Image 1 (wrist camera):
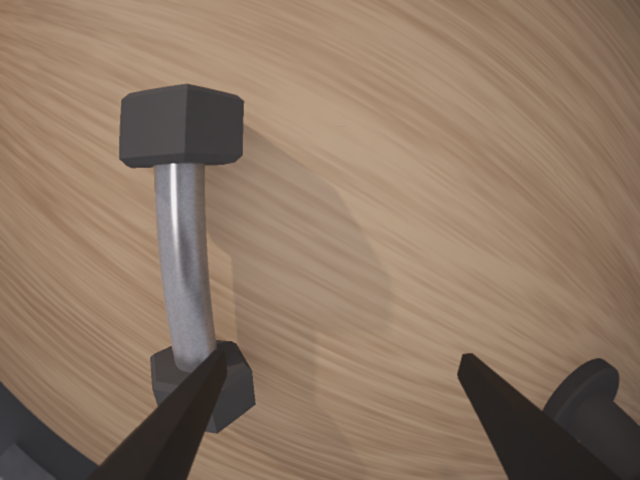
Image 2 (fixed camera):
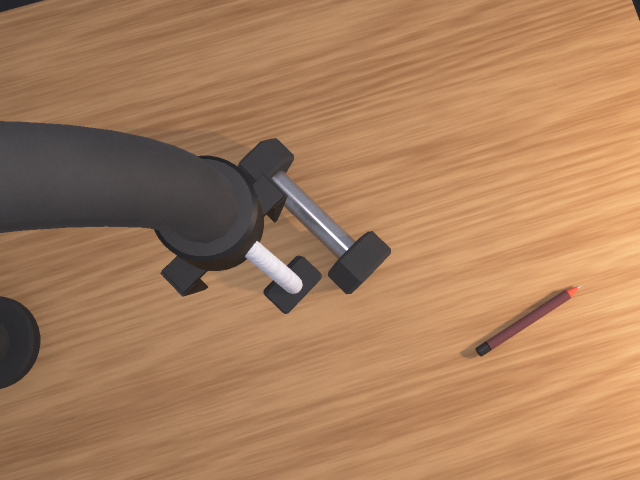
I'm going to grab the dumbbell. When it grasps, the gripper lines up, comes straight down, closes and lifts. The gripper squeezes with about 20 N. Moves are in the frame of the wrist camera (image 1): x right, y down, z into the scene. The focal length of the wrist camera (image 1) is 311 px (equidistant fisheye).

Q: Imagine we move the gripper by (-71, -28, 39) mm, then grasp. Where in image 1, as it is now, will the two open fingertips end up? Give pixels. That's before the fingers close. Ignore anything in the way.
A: (118, 265) and (271, 275)

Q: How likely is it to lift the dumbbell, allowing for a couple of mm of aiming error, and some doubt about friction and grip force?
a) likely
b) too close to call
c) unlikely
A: b
